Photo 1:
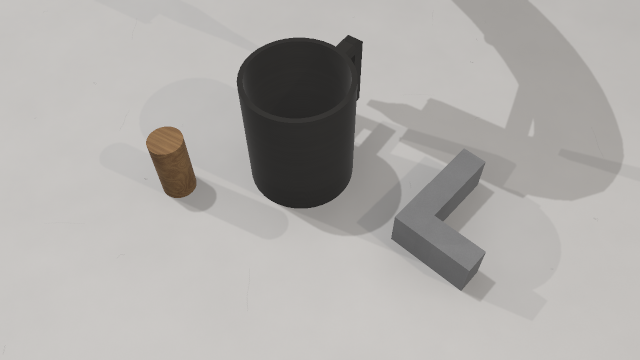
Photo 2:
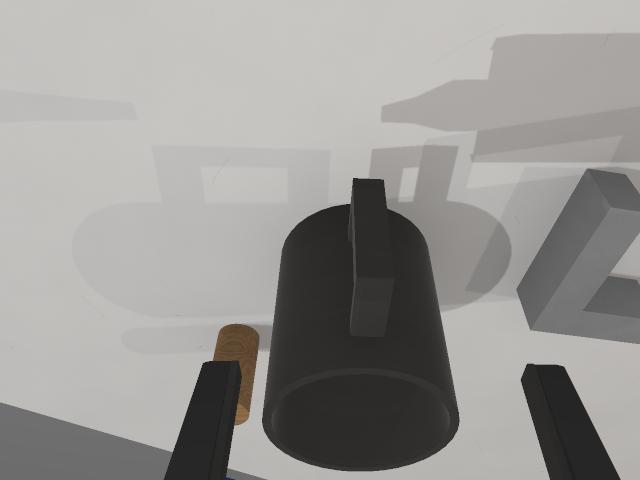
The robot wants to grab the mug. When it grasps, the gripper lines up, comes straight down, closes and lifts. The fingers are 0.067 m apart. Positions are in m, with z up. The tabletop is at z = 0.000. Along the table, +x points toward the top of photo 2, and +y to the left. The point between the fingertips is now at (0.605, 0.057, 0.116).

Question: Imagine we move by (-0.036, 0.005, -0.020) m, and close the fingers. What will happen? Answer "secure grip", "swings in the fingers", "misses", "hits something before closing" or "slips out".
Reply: misses

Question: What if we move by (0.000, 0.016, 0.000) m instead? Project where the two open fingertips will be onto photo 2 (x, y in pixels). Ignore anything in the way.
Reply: (174, 366) and (454, 369)

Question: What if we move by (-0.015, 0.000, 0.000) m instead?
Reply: (246, 401) and (508, 405)

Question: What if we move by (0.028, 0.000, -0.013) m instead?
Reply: (236, 245) and (540, 246)
